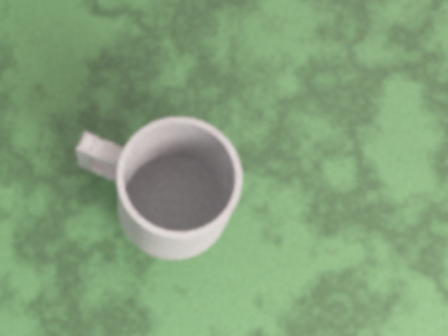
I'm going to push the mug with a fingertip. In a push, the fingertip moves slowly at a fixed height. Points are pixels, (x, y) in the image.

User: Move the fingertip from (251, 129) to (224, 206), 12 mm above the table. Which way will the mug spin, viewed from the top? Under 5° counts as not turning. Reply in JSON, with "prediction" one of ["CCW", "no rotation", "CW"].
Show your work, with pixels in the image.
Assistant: In the image, it goes mostly down.
The center of mass is at (166, 189). Projected to the push's height, it's at (164, 197).
The push's line passes right of the center of mass.
Pushing down, right of the center of mass, turns it clockwise.
Answer: {"prediction": "CW"}
